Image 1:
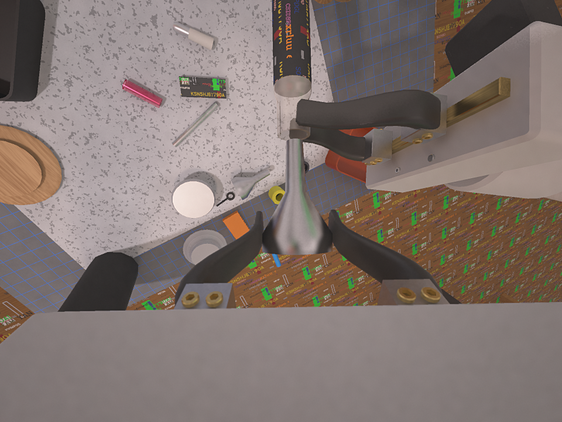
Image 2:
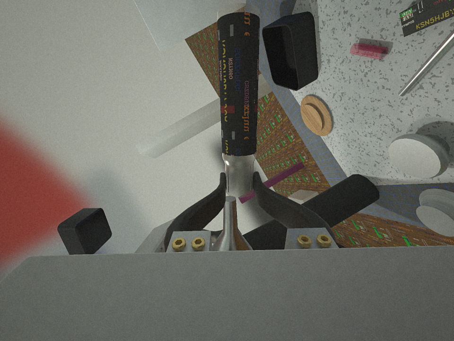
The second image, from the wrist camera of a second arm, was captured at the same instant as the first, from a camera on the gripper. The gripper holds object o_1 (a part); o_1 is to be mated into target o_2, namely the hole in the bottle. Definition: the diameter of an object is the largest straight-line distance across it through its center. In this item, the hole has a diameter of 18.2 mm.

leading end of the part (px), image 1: [294, 141]
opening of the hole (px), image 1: [293, 135]
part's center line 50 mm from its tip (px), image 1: [296, 220]
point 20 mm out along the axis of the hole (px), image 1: [294, 164]
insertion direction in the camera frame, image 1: [-0.02, -1.00, 0.05]
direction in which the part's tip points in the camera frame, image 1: [-0.02, -1.00, 0.05]
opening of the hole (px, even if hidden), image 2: [239, 191]
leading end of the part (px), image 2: [229, 198]
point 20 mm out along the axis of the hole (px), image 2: [239, 212]
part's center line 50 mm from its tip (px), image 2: [230, 246]
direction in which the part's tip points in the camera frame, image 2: [-0.03, -0.94, -0.34]
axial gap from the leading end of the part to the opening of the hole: 7 mm
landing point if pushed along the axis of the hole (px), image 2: [229, 190]
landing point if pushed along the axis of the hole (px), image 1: [294, 130]

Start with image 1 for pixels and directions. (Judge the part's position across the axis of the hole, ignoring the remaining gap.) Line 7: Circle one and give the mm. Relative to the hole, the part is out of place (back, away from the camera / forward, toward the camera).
Forward, toward the camera, 8 mm

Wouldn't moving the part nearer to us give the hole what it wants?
No

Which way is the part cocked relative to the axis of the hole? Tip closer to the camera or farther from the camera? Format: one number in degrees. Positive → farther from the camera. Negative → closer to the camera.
0.0
